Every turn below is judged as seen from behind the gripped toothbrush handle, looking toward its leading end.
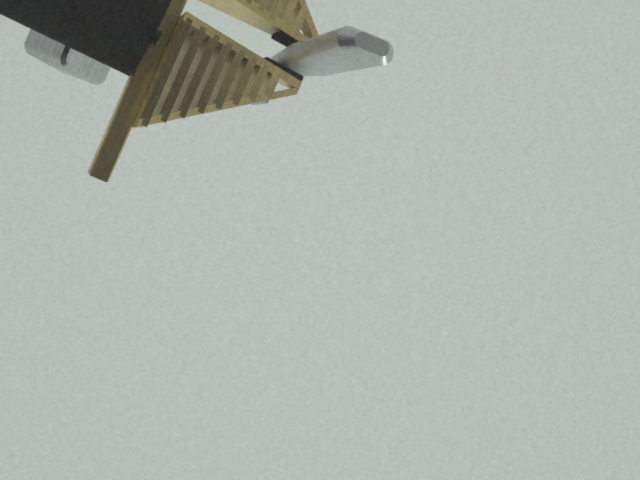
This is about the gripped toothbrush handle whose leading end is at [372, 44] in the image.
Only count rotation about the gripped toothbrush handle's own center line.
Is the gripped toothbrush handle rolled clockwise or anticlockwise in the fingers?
Clockwise
